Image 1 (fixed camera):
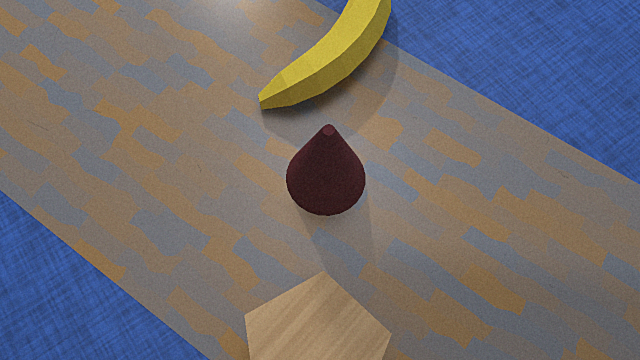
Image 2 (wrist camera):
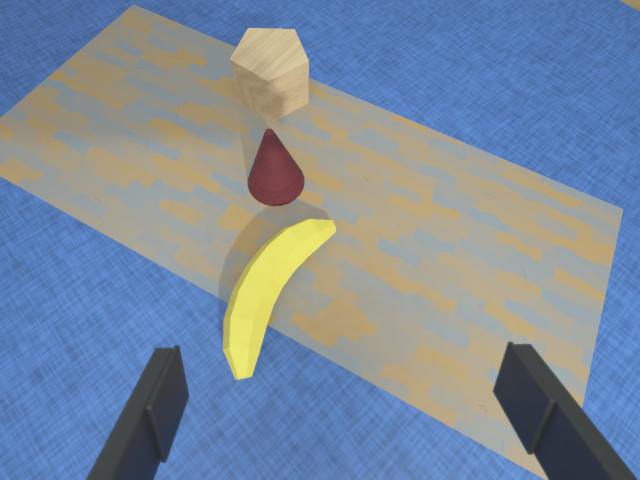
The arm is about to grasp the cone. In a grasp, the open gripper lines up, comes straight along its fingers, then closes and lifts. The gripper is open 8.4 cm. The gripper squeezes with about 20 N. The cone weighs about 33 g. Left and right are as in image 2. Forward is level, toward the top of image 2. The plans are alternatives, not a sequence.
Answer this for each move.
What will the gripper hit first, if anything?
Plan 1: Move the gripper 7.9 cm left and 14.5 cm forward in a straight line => Nothing
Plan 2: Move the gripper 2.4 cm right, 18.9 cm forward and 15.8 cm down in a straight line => The cone
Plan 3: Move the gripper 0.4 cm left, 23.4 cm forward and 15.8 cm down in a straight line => The cone
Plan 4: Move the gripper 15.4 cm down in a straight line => The table
